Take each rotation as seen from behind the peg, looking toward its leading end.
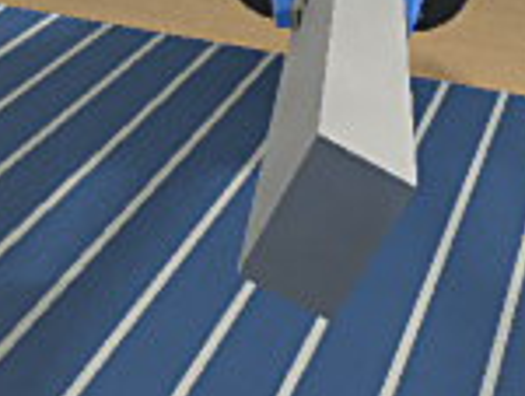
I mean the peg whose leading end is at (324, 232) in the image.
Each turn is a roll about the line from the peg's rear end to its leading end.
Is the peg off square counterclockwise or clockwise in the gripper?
Counterclockwise

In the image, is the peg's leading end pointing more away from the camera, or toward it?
Toward
